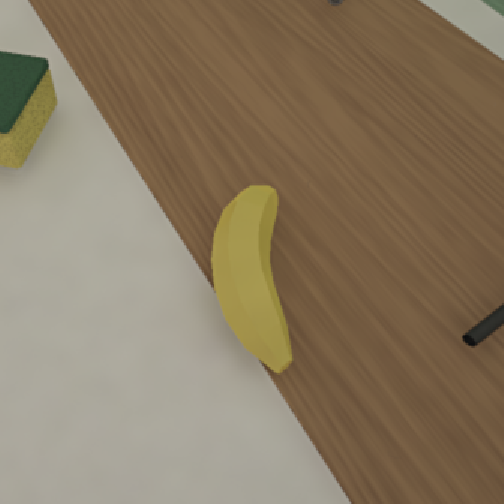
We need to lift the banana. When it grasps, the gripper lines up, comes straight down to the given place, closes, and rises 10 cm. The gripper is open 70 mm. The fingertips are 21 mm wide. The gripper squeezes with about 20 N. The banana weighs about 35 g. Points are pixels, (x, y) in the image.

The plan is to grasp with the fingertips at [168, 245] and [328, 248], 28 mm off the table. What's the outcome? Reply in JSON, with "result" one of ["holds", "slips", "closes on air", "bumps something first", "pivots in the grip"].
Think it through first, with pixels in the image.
Way in: clear.
Between the pads: nothing. They close 4 mm short of it.
Answer: {"result": "closes on air"}
